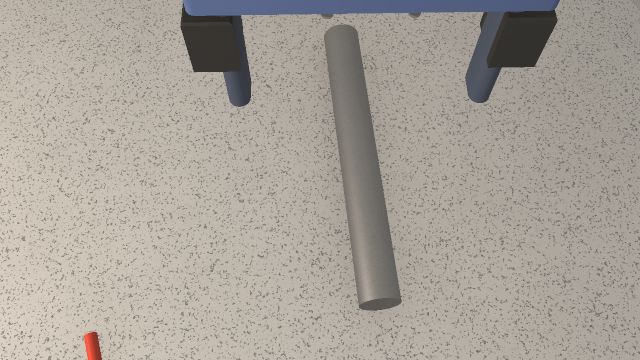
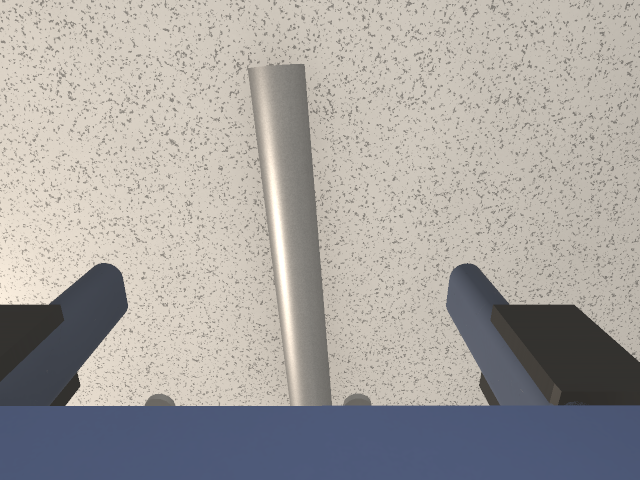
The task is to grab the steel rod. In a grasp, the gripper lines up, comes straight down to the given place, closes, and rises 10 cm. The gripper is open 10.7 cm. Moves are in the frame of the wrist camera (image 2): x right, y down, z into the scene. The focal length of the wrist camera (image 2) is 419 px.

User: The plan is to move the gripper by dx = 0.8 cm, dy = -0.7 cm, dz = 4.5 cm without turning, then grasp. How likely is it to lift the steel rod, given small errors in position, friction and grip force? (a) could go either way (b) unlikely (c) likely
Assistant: c
